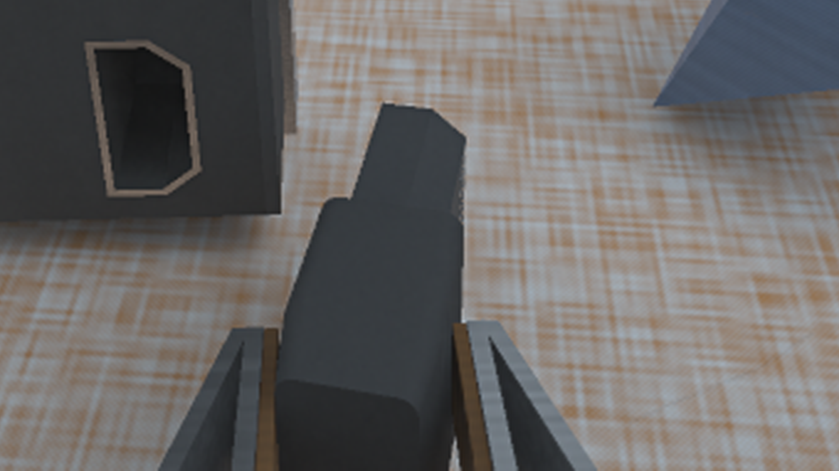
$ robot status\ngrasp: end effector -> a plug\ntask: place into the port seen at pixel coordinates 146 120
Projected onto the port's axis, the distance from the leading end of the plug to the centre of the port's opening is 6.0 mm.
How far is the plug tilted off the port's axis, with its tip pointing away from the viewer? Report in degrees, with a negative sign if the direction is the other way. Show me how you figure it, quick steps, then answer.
If it were straight, the plug would be seen about 45° from end-on
It's seen about 39° from end-on
Its tail end leans 45 - 39 = 6° toward the viewer, so its tip points away from the viewer
So: 6
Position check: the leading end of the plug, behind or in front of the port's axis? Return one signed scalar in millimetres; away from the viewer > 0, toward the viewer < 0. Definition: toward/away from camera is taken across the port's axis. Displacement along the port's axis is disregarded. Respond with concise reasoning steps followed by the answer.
Tip at [423, 185], port at [146, 120]
Gap along the axis ≈ 6.0 mm
Pushed straight in, it lands at [419, 144]
Its miss has a component of 15.5 px away from the viewer
Scale that way ≈ 7.13 px/mm
Offset = 15.5 / 7.13 = 2.2 mm
So: 2.2
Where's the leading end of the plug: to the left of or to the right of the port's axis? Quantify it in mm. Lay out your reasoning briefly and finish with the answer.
Tip at [423, 185], port at [146, 120]
Gap along the axis ≈ 6.0 mm
Pushed straight in, it lands at [419, 144]
Its miss has a component of 273.6 px to the right
Scale that way ≈ 9.33 px/mm
Offset = 273.6 / 9.33 = 29.3 mm
So: 29.3 mm right
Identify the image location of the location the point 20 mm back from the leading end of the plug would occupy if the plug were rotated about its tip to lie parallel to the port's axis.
[440, 349]
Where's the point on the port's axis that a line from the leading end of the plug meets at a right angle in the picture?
[138, 160]
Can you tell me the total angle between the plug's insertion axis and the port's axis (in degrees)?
15
